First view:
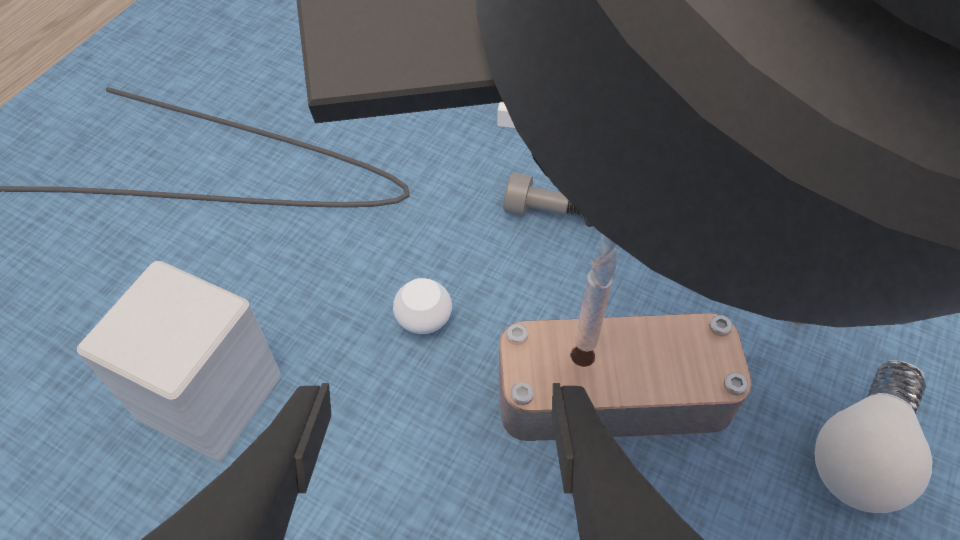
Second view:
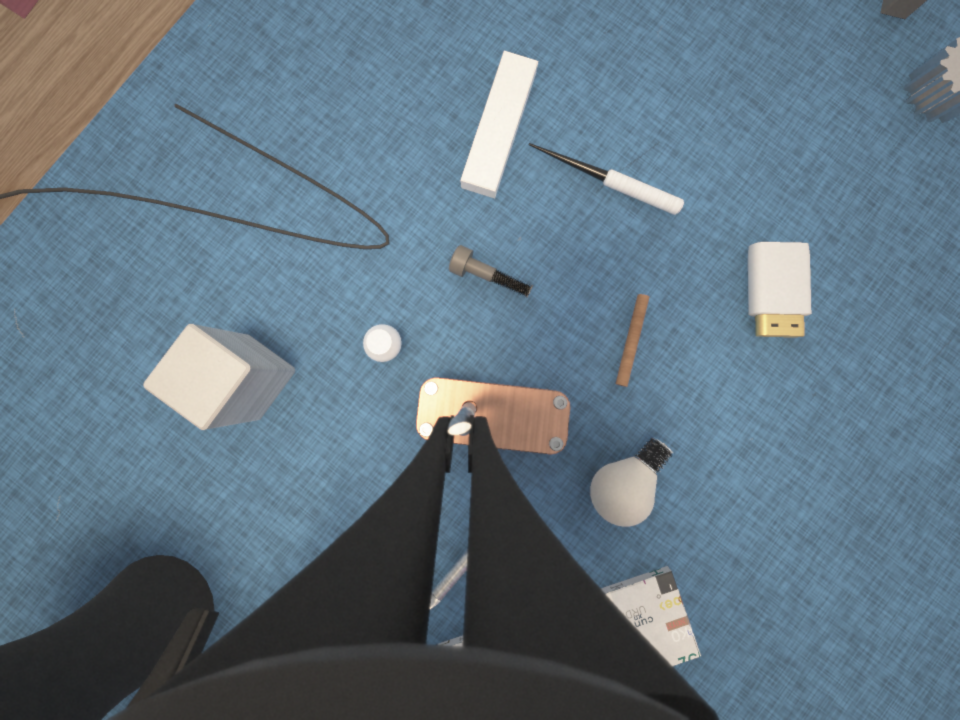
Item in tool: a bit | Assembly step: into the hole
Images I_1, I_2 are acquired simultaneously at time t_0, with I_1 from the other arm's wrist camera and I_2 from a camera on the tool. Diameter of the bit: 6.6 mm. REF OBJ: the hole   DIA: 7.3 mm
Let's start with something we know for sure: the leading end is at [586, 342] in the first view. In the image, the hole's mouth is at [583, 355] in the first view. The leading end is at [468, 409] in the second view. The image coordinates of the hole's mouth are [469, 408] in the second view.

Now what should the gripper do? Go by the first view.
It's lined up and straight, so slide it straight in.
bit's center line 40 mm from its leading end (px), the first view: [603, 263]
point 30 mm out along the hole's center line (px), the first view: [594, 301]
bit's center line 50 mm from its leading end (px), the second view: [463, 419]
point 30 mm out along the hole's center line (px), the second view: [466, 413]
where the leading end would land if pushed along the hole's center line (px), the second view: [469, 408]
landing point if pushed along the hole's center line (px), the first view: [583, 355]
